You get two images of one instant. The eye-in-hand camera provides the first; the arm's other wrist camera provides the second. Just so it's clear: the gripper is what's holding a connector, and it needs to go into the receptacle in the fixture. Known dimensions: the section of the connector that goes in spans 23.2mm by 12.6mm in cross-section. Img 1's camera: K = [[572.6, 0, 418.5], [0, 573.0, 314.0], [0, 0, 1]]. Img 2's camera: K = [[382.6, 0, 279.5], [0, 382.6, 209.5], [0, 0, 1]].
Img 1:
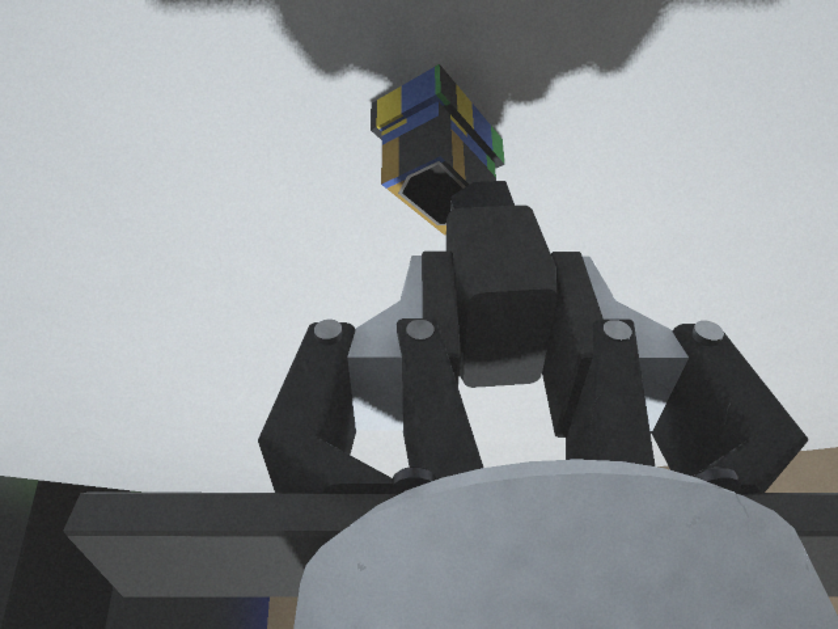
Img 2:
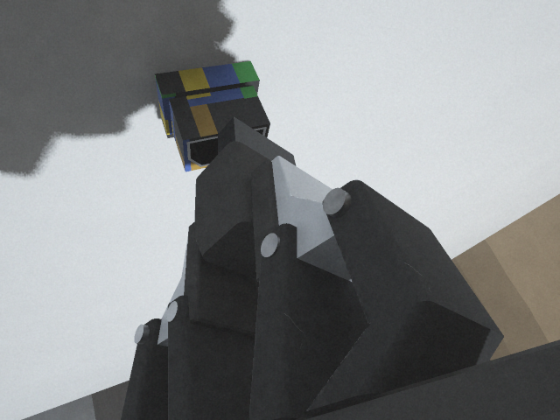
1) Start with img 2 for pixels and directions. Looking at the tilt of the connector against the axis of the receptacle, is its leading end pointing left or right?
right

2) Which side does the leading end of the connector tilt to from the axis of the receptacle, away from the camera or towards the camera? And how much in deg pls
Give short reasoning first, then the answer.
If it were straight, the connector would be seen about 58° from end-on
It's seen about 38° from end-on
Its back end leans 58 - 38 = 20° towards the camera, so its leading end points away from the camera
Final answer: 20° away

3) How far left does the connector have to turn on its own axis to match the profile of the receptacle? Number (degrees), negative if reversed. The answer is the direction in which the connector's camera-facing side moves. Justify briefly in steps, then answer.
Across its leading end, its midline runs from [220, 131] to [280, 166]
Matched to the receptacle, that would run from [213, 149] to [289, 150]
So it's rolled about 36° right
Final answer: 36

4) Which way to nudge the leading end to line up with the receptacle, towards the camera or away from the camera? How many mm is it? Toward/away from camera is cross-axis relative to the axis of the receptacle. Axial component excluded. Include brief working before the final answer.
Img 2: leading end at [251, 149], receptacle at [226, 148]
Img 1: leading end at [475, 223], receptacle at [442, 199]
Let g be the gap along the axis, d the offset away from img 2's camera, and s the offset to the right in img 2
s ≈ 7.1 mm
In img 2 it looks 3.0 mm out along the axis: 0.83 g + 0.55 d - 0.02 s = 3.0
In img 1 it looks 7.7 mm across the axis (right is positive): -0.66 d + 0.75 s = 7.7
Solving: g = 6.2 mm, d = -3.6 mm
Final answer: 3.6 mm away

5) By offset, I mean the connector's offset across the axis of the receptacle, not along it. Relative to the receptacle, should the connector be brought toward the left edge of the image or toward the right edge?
It should be brought toward the left edge.

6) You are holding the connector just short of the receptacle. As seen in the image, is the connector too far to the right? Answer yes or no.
Yes
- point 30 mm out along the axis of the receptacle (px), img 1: [447, 310]
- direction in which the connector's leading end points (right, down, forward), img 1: [-0.08, -0.68, 0.73]
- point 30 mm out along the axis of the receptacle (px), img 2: [258, 230]
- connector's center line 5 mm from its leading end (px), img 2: [253, 160]
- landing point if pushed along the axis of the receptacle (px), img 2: [245, 134]
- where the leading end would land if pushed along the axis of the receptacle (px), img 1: [474, 202]

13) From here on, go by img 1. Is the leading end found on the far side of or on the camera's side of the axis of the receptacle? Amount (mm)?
2.1 mm to the far side
